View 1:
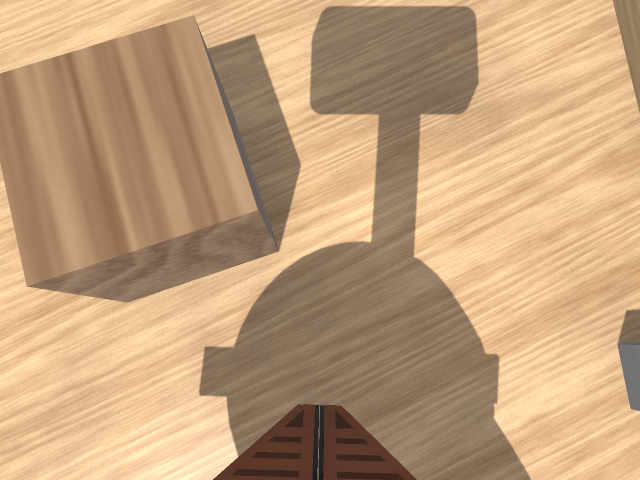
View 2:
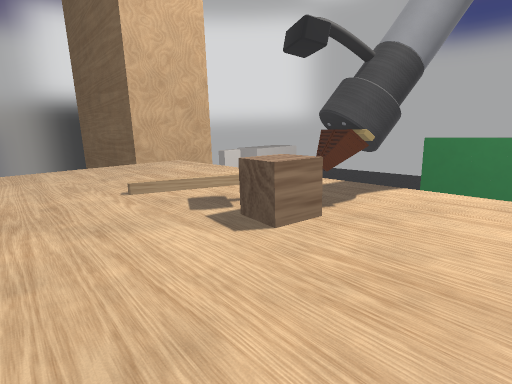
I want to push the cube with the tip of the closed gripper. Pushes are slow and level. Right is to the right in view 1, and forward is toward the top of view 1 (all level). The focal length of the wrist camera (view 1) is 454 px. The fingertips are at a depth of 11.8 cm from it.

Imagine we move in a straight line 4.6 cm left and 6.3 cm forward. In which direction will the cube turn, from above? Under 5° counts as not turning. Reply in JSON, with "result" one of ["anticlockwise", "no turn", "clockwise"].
{"result": "no turn"}

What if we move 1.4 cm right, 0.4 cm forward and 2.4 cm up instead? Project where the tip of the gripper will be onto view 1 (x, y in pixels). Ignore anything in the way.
[387, 424]

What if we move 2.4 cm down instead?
[319, 408]

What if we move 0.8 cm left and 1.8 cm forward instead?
[288, 353]

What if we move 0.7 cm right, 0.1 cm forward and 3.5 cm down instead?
[339, 399]
